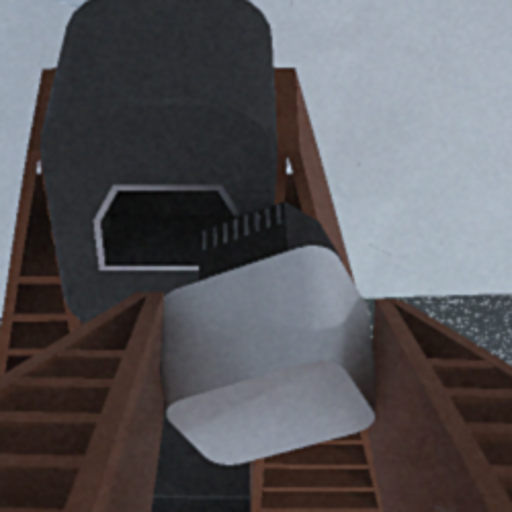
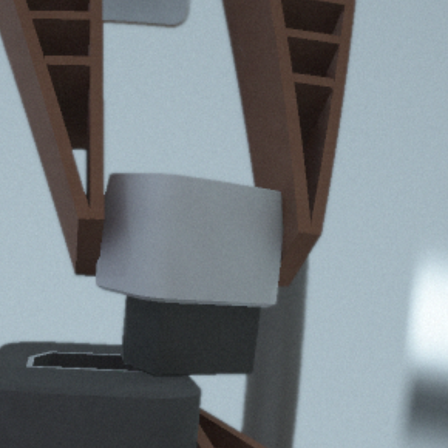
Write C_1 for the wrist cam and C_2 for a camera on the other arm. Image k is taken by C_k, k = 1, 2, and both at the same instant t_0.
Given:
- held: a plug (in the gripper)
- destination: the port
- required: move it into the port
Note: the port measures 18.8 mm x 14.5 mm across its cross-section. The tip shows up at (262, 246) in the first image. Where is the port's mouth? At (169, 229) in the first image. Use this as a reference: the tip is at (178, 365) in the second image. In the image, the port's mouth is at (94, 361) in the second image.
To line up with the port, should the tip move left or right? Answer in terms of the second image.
Left
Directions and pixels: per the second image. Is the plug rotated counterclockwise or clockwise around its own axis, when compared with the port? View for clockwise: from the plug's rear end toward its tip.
Counterclockwise
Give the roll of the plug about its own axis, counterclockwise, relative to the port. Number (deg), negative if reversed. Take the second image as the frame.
27
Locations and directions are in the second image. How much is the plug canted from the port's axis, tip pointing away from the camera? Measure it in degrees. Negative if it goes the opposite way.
2
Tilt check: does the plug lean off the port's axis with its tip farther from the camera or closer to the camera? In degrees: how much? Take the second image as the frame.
Farther, 2°
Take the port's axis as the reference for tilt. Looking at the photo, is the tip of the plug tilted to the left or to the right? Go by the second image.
To the left.
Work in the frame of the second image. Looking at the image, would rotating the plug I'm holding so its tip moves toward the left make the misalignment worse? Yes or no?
Yes
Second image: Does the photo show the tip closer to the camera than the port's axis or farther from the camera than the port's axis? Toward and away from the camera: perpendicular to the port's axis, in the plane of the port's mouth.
Closer
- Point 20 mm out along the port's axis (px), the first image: (162, 342)
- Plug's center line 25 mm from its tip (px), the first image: (270, 396)
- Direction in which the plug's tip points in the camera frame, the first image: [-0.03, -0.85, 0.53]
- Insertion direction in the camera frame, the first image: [-0.01, -0.83, 0.56]
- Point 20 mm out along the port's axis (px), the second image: (101, 232)
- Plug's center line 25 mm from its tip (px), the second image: (194, 201)
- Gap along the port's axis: 0.5 mm
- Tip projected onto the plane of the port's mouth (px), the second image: (178, 368)
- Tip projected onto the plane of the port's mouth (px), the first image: (262, 243)
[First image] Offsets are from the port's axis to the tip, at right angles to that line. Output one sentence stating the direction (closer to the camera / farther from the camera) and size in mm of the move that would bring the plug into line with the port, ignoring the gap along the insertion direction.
Move it 2.5 mm closer to the camera.
